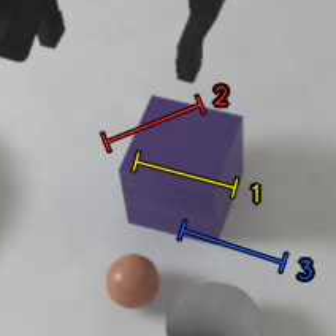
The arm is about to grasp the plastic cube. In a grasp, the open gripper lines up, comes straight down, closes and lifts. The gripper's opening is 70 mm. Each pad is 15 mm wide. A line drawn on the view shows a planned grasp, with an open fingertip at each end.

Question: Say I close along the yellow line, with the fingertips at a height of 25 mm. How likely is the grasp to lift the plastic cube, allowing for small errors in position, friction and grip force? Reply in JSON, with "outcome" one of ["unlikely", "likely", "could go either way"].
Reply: {"outcome": "likely"}
